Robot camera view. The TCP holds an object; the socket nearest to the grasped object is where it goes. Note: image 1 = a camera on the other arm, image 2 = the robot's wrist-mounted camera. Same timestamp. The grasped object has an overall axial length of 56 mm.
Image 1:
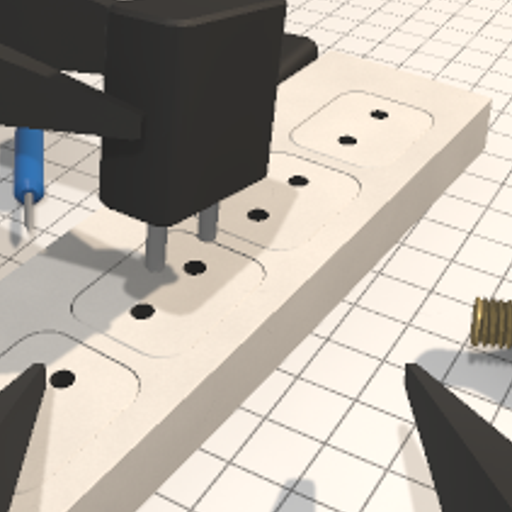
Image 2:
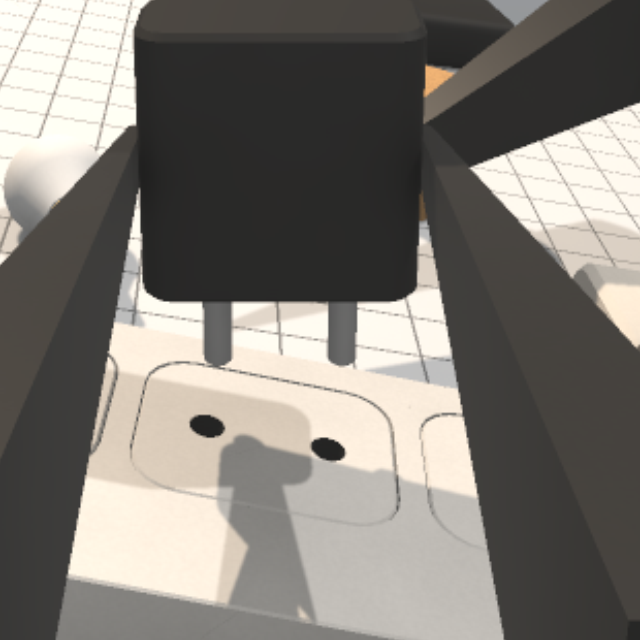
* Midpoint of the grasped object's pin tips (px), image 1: (181, 253)
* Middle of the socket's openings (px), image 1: (169, 289)
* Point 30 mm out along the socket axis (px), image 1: (160, 176)
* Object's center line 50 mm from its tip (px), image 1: (199, 28)
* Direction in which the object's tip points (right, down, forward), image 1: [-0.09, 0.86, 0.50]
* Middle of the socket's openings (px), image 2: (267, 437)
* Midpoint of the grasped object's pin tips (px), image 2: (280, 360)
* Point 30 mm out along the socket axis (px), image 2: (308, 267)
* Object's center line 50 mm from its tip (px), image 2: (280, 53)
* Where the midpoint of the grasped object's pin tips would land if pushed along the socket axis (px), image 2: (265, 421)
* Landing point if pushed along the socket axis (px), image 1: (184, 293)

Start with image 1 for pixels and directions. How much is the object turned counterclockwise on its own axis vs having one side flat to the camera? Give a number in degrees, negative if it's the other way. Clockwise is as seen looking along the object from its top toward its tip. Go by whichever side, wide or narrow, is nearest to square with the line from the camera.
-34.4

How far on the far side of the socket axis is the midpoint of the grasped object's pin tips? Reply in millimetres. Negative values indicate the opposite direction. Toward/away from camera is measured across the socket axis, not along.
-2

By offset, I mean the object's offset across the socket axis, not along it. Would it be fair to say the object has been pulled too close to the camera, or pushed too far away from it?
pulled

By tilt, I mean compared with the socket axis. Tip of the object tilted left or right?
Left

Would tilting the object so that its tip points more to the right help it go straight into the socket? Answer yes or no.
yes

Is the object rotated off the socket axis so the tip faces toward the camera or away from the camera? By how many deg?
Toward, 9.1 deg

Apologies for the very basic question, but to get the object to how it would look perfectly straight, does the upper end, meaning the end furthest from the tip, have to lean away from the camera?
No
